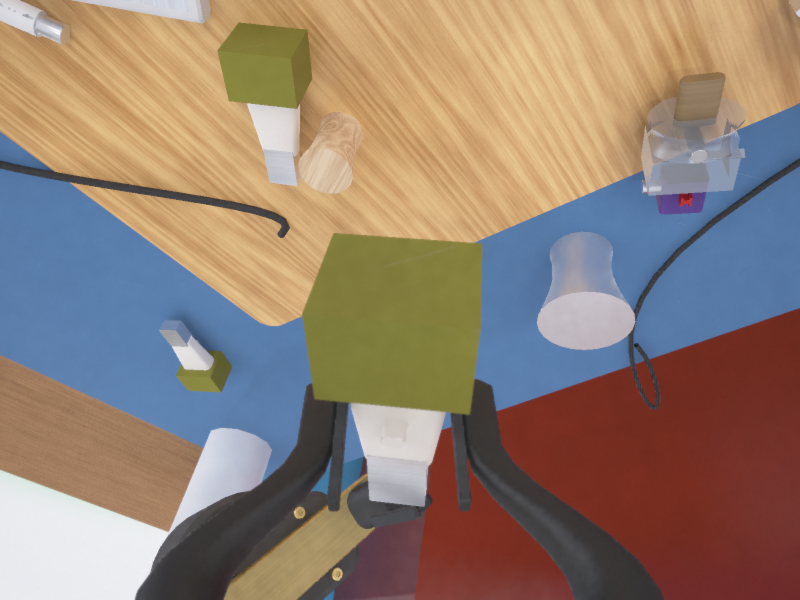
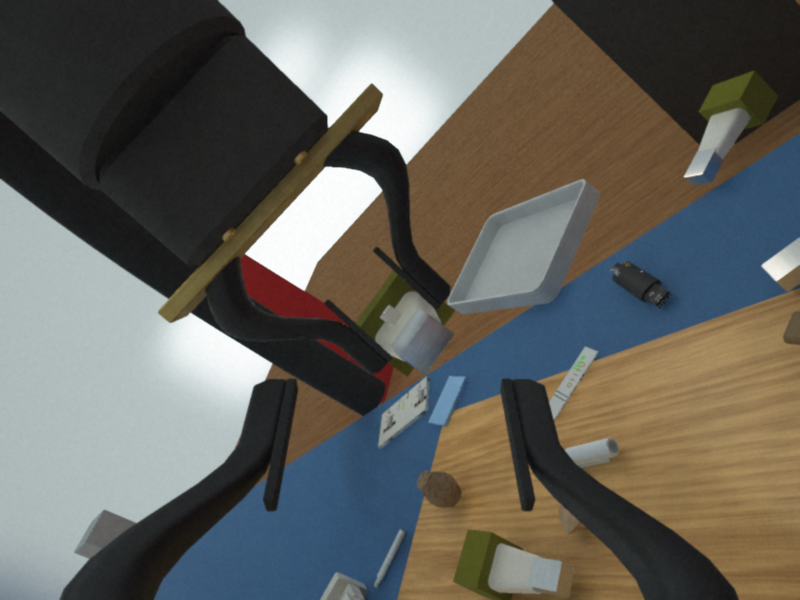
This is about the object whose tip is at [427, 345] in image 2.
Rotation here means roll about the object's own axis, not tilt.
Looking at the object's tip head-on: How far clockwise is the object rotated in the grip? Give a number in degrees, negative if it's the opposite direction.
-7
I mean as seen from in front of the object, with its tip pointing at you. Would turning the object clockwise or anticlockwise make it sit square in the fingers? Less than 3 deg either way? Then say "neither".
Clockwise
